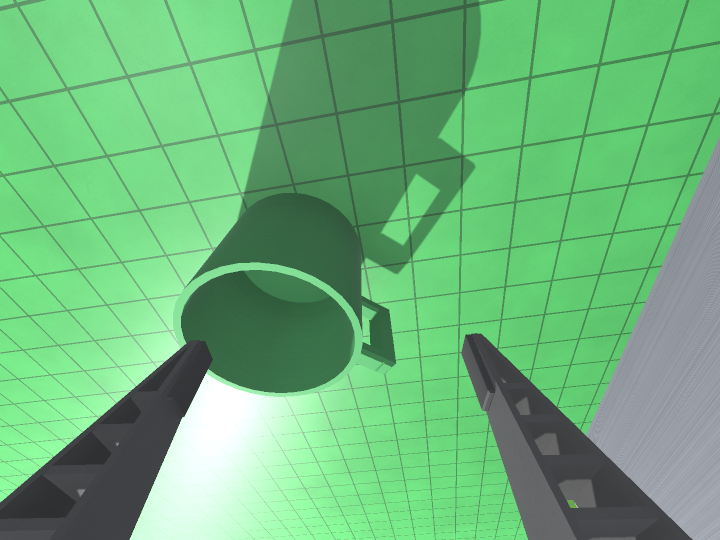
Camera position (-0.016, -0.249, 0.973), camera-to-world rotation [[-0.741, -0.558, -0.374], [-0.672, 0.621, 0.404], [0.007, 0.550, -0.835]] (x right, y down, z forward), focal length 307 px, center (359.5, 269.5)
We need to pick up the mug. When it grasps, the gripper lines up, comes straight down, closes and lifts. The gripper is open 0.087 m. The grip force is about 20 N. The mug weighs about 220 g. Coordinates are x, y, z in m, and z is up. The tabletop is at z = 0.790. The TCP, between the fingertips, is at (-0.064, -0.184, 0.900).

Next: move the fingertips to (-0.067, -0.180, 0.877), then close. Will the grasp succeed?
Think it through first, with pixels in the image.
Open fingertips: (233, 317) and (442, 311)
Their height above the table: 0.087 m
Way in: clear.
Between the pads: nothing. They close 0.006 m short of it.
Answer: No.

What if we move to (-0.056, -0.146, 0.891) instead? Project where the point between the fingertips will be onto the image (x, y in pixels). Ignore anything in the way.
(262, 370)

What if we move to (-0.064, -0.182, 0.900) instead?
(331, 350)
